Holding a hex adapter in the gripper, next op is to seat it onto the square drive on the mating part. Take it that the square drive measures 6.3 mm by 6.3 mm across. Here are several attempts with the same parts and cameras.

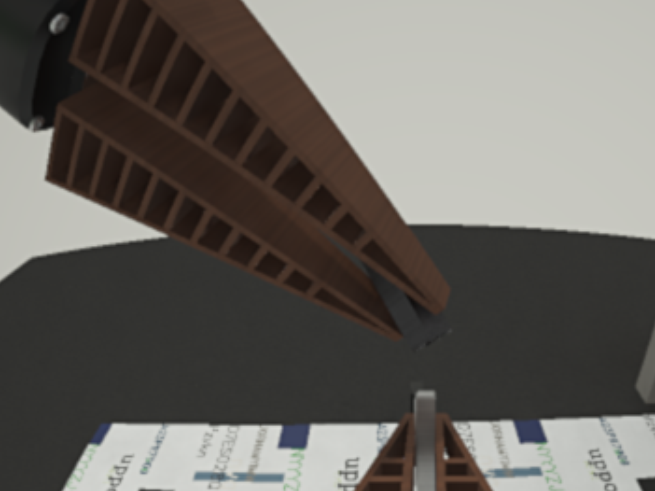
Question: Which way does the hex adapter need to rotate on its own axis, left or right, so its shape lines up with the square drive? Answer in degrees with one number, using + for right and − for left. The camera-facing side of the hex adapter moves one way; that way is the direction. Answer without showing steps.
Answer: 30

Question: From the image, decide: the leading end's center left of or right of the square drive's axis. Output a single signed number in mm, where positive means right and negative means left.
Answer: 2

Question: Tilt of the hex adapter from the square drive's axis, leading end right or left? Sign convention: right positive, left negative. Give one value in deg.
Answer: 30
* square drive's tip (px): (425, 393)

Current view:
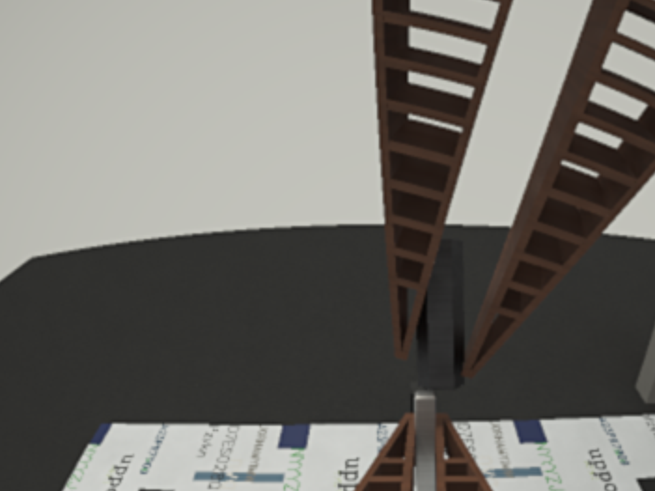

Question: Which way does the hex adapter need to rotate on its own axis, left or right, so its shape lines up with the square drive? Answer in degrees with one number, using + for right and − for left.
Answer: 0

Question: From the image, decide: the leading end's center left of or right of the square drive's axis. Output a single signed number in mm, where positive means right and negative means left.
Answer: 5

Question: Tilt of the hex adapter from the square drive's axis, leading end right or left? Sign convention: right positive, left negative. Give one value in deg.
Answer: 1
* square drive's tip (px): (425, 393)
